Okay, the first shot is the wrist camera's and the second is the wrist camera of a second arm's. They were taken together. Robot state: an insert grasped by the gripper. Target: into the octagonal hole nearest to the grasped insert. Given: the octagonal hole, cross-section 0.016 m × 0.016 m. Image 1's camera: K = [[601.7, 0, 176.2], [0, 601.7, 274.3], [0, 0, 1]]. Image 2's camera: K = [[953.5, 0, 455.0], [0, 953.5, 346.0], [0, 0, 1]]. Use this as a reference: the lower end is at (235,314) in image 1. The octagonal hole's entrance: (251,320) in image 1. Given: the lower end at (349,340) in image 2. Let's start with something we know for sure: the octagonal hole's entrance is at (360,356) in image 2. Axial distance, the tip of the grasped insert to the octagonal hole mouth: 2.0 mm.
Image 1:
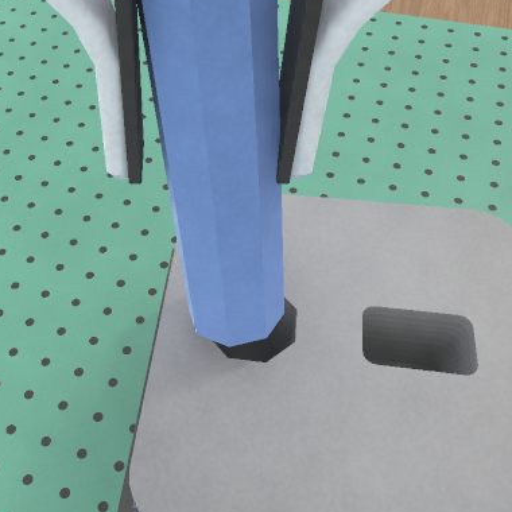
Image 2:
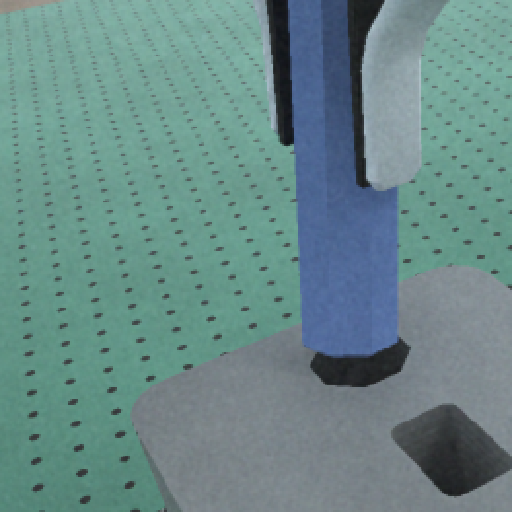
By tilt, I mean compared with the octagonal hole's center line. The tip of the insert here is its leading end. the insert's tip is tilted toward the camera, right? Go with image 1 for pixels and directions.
yes
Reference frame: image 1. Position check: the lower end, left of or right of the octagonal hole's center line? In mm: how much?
3 mm left
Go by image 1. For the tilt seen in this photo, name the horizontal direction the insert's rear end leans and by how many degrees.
Left, 6°
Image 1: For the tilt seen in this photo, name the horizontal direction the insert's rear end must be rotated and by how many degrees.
Right, 6°
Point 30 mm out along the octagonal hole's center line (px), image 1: (260,211)
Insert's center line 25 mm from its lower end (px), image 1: (224,198)
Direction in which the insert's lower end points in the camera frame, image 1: [0.13, 0.74, 0.65]
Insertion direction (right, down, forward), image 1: [0.06, 0.57, 0.82]
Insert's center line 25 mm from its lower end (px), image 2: (346,196)
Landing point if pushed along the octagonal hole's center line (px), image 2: (351,350)
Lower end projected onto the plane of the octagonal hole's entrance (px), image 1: (235,320)
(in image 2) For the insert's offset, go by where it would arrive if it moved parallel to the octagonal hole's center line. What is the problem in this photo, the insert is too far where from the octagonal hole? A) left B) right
A
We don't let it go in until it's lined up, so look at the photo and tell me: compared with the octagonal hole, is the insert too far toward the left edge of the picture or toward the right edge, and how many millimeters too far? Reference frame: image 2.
Toward the left edge, 1 mm
